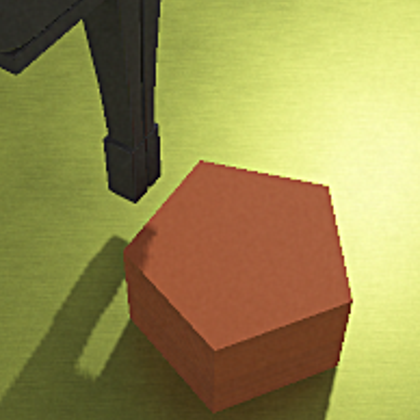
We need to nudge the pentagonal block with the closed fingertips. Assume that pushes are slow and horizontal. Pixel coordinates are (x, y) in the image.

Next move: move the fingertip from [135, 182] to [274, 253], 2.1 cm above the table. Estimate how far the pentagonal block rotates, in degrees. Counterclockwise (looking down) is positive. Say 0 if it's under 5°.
-22
